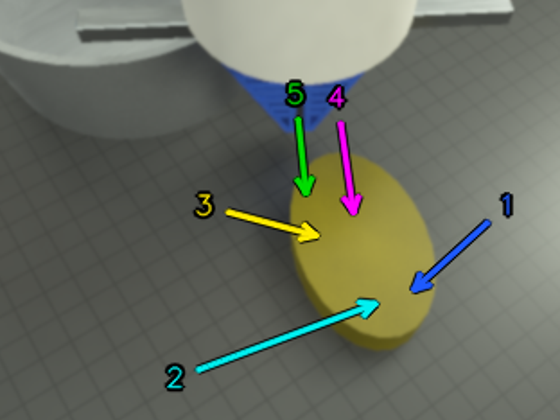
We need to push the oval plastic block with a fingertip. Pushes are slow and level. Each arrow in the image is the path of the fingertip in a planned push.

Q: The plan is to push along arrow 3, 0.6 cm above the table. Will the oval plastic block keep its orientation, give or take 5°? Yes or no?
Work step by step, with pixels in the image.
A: The push goes from (228, 212) to (316, 235).
In the image, it goes mostly right.
The center of mass is at (359, 247).
The push's line passes through the center of mass.
Pushing right, through the center of mass, slides it with almost no turn.
Answer: Yes
